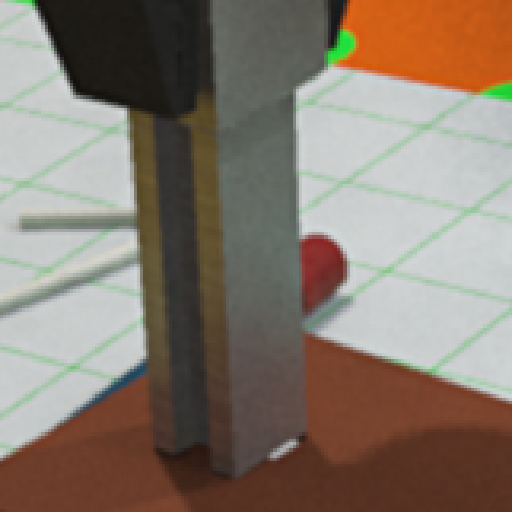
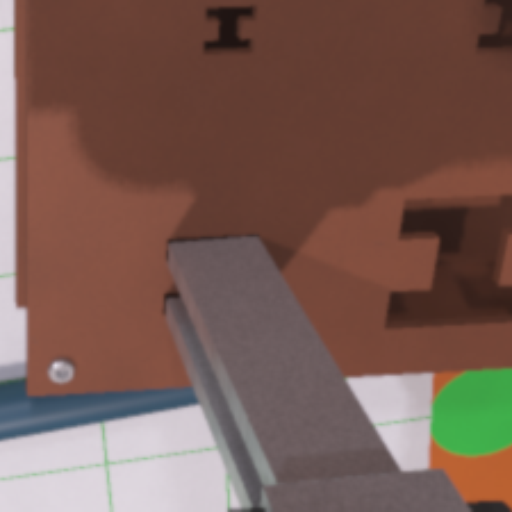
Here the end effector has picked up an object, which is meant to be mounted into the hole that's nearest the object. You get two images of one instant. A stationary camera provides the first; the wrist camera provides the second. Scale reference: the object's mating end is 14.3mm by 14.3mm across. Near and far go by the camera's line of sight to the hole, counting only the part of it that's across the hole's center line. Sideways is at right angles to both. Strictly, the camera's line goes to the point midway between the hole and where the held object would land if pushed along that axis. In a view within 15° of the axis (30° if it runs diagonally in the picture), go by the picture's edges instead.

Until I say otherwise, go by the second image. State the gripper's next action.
It's lined up and straight, so slide it straight in.
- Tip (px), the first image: (229, 438)
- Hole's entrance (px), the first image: (230, 442)
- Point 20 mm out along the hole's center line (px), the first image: (221, 299)
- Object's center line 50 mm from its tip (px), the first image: (209, 65)
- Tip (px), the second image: (211, 278)
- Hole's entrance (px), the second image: (210, 275)
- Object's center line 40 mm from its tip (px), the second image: (315, 486)
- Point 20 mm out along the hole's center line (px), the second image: (250, 367)
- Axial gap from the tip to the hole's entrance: 1 mm
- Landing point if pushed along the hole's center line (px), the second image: (210, 276)
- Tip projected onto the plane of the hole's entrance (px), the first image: (230, 442)

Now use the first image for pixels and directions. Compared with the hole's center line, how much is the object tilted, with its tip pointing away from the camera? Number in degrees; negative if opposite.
2

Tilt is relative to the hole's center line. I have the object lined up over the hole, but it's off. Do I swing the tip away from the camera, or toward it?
Toward the camera.
